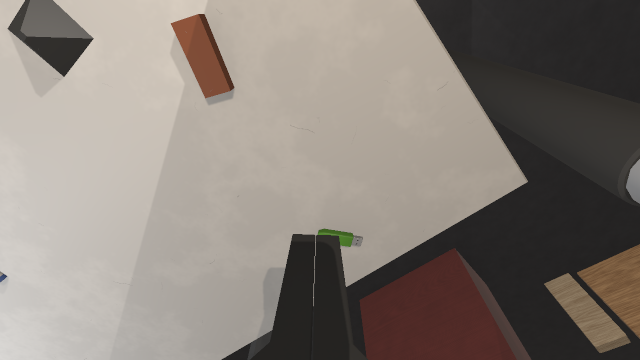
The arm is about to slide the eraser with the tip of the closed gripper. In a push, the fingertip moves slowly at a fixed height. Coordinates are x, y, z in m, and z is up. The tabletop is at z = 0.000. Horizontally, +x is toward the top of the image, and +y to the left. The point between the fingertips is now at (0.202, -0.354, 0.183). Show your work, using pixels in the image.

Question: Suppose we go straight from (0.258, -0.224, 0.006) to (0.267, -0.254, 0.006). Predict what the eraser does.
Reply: Center of mass: (204, 57)
Path: (165, 52) to (198, 41)
Looking along the push, its line passes 0.013 m left of the center of mass.
Pushing on the left turns it clockwise.
Answer: It slides, and turns clockwise by about 35° (seen from above).
